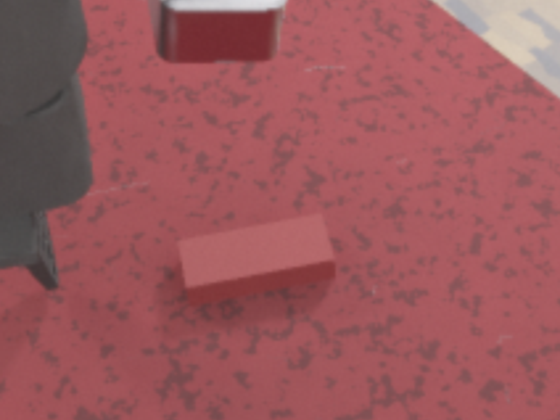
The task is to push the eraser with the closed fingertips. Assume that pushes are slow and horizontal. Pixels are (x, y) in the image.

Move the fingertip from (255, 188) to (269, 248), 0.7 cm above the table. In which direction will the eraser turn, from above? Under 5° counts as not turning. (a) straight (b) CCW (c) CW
c

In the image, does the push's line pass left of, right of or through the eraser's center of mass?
Right of it

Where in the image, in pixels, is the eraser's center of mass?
(256, 259)

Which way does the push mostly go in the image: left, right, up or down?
down
